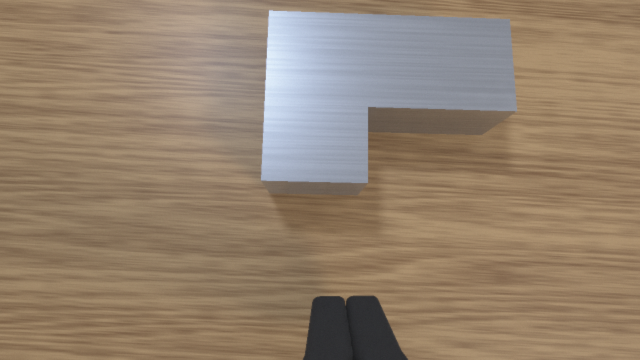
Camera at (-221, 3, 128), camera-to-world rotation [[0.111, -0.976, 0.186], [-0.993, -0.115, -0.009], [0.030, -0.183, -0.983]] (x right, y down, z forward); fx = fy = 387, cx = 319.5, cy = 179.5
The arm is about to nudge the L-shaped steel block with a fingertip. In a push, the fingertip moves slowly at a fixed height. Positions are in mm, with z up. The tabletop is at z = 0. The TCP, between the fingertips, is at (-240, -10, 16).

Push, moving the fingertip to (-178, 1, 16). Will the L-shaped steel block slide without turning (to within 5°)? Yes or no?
No

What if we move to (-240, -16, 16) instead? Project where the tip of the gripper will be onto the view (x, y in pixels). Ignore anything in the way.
(368, 331)
